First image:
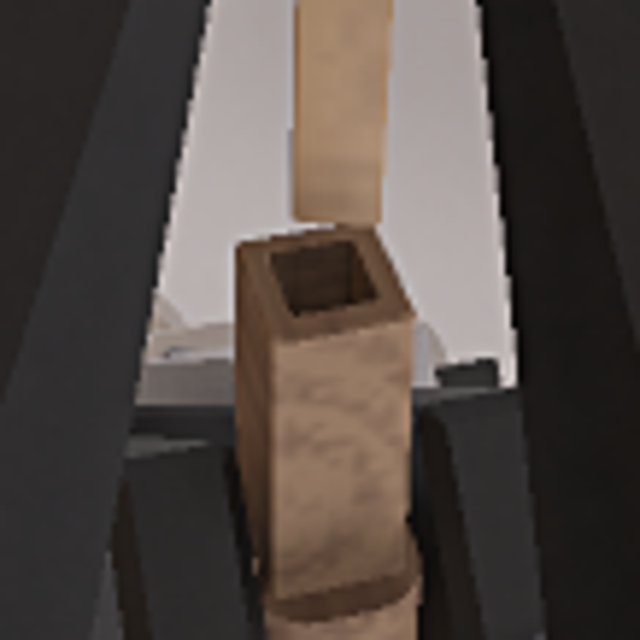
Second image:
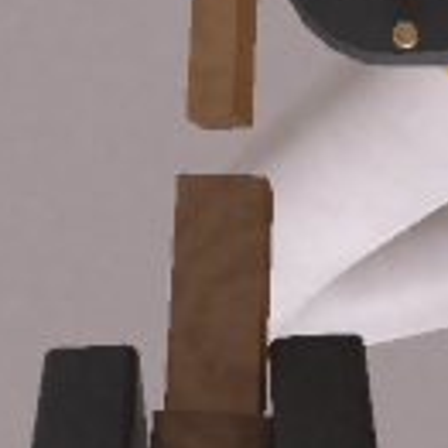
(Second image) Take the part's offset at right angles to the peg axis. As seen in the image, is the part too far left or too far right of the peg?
Too far right

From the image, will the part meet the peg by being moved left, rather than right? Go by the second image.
Yes

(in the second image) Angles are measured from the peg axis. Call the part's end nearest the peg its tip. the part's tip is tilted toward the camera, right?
yes

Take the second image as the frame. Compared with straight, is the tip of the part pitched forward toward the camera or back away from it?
The tip is pitched forward toward the camera.

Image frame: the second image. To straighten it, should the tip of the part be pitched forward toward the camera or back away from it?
The tip should be pitched back away from the camera.

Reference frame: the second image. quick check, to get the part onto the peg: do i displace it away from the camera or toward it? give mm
toward the camera, 0.8 mm

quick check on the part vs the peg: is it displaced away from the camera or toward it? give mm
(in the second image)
away from the camera, 0.8 mm

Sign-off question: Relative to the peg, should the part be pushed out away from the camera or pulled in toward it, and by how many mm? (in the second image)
In toward the camera, 0.8 mm
